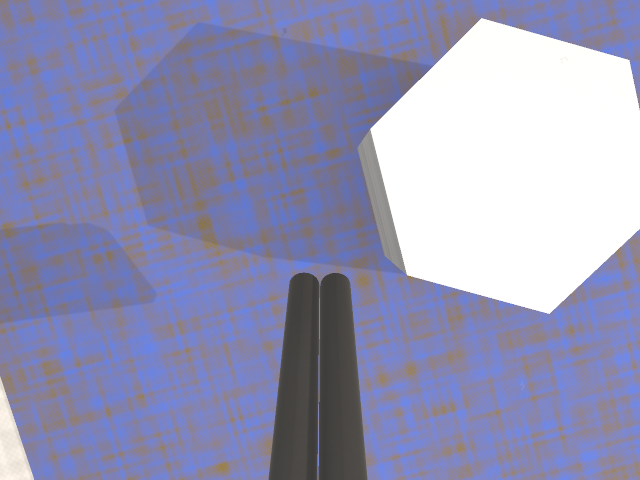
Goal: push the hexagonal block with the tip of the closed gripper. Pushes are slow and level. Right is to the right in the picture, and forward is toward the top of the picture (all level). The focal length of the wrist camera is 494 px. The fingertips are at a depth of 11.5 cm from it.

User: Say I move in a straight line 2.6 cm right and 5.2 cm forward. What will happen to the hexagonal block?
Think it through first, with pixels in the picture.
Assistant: The push goes from (319, 310) to (437, 82).
In the picture, it goes mostly up.
The center of mass is at (486, 174). Projected to the push's height, it's at (507, 170).
The push's line passes left of the center of mass.
Pushing up, left of the center of mass, turns it clockwise.
Answer: It slides, and turns clockwise by about 25° (seen from above).

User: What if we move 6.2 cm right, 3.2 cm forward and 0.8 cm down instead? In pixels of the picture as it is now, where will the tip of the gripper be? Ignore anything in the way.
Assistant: (575, 172)

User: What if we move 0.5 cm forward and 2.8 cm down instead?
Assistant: (319, 270)

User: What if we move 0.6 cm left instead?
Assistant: (293, 310)

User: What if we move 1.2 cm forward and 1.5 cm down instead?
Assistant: (319, 253)

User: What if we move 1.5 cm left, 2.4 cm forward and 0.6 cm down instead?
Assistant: (255, 208)

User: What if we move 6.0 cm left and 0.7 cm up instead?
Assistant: (44, 318)

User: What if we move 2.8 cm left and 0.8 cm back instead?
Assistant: (202, 344)

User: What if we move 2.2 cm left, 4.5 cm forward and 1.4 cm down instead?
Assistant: (231, 122)
